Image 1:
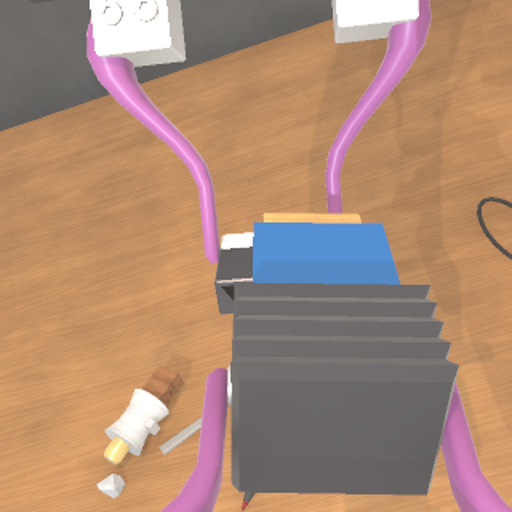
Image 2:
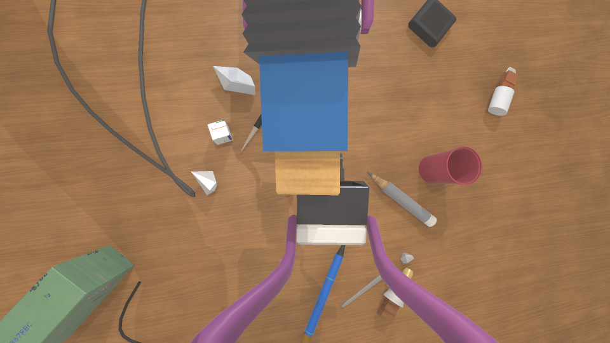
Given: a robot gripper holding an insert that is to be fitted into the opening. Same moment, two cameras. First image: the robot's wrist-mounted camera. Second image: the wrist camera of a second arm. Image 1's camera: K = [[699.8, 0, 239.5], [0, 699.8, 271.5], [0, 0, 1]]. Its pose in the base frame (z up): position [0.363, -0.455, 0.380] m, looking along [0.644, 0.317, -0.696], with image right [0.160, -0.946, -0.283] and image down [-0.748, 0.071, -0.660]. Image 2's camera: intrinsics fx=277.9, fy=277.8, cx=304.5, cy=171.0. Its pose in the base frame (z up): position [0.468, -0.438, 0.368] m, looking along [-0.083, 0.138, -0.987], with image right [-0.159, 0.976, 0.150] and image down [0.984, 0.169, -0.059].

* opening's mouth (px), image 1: [275, 294]
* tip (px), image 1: [310, 221]
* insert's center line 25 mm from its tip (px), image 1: [319, 291]
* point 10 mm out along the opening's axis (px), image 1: [274, 320]
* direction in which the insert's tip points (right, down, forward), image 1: [0.02, -0.56, 0.83]
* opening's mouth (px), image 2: [332, 183]
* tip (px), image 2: [308, 193]
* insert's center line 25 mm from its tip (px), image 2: [307, 112]
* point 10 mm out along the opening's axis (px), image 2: [333, 157]
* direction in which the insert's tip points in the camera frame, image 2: [0.02, 0.99, 0.16]
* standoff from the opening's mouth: 1 mm
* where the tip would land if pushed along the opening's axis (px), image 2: [308, 197]
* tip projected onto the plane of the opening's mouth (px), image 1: [310, 217]
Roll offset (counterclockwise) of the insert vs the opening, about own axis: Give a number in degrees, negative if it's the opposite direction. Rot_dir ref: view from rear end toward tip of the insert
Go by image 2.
-7.4
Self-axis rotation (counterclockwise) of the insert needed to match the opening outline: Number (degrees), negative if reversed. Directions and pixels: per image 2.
7.4
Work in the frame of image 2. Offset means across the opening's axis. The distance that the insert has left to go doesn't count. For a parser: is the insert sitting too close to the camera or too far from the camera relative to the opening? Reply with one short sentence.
It is too close to the camera.
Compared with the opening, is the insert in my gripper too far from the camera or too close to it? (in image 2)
It's too close to the camera.
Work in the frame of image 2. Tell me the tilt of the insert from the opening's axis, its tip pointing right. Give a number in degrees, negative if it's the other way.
1.8
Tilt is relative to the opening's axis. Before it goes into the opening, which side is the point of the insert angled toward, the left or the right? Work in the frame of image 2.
It's angled toward the right.
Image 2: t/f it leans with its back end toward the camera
false
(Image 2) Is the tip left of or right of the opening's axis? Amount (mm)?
8 mm left
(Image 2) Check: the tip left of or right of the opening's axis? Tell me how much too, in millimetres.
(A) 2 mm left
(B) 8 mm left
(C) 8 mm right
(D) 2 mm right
B
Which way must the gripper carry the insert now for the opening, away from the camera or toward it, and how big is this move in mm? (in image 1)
Away from the camera, 19 mm.
